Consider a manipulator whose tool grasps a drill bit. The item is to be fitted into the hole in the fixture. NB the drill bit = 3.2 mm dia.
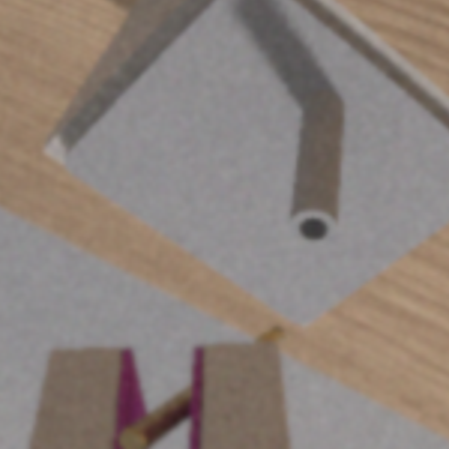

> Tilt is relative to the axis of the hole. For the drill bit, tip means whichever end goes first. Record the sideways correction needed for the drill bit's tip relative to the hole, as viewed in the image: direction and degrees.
Left, 14°
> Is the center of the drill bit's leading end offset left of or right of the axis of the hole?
Left
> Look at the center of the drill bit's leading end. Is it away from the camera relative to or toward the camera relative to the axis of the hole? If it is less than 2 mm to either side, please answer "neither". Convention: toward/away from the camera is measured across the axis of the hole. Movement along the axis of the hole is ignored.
neither
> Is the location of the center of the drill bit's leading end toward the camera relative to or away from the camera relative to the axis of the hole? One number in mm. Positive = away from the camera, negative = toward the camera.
0
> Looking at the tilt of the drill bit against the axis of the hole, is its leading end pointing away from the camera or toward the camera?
Away
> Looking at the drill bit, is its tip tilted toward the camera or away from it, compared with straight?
away
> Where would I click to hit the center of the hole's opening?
(313, 229)
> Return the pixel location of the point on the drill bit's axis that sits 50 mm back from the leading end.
(151, 428)
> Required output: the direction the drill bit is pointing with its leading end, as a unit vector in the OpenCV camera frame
[0.25, -0.28, 0.93]
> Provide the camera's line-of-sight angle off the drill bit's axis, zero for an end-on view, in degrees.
20 degrees
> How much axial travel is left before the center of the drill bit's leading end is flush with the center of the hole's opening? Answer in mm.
25 mm
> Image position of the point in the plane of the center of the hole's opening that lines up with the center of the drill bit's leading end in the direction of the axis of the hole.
(292, 226)
